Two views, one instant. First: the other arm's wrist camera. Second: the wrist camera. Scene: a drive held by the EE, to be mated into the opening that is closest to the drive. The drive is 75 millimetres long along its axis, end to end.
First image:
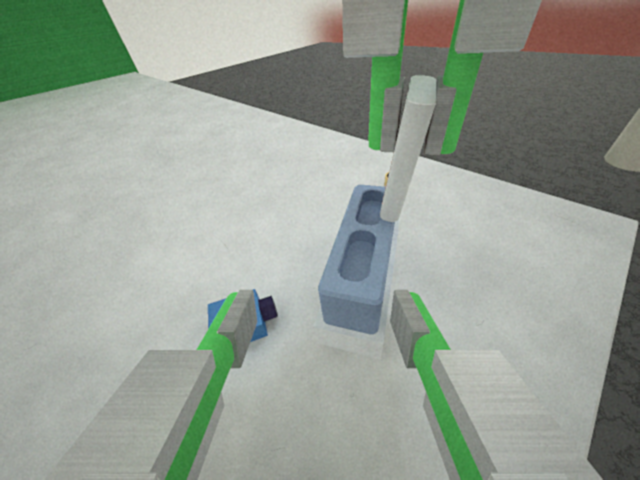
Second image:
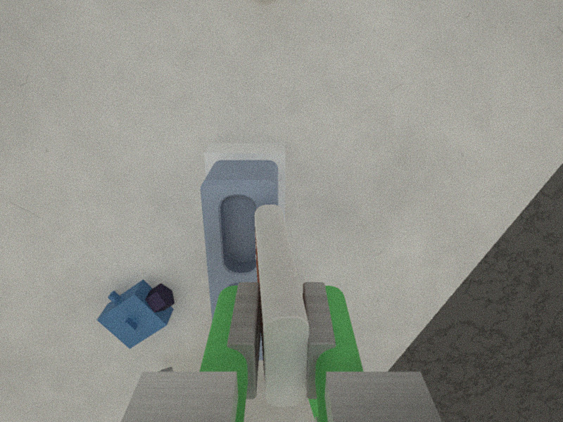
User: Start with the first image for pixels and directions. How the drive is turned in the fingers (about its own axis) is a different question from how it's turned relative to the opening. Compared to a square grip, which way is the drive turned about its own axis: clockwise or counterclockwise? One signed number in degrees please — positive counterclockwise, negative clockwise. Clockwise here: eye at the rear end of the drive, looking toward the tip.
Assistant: 0
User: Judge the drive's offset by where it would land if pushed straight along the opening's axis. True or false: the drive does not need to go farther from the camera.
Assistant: False
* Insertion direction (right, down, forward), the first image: [0.08, 0.71, 0.70]
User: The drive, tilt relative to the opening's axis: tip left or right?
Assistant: Left
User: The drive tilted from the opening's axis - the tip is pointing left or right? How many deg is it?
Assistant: Left, 6 deg
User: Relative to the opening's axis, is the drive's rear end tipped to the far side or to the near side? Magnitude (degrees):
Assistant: Near side, 4 deg
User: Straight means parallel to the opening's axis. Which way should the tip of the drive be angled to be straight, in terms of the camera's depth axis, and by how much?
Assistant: Toward the camera, 4°
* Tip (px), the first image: (391, 203)
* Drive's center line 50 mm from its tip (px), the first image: (409, 136)
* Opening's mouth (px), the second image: (239, 236)
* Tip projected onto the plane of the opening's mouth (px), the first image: (391, 207)
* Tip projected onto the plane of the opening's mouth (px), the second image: (269, 236)
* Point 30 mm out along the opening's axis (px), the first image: (373, 168)
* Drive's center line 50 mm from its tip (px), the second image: (278, 310)
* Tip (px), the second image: (269, 240)
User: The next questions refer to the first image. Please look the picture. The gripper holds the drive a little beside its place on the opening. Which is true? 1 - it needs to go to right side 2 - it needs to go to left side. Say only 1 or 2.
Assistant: 2
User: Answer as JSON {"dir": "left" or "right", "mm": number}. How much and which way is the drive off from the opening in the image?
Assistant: {"dir": "right", "mm": 14.6}
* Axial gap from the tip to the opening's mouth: 3.9 mm
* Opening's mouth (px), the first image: (371, 205)
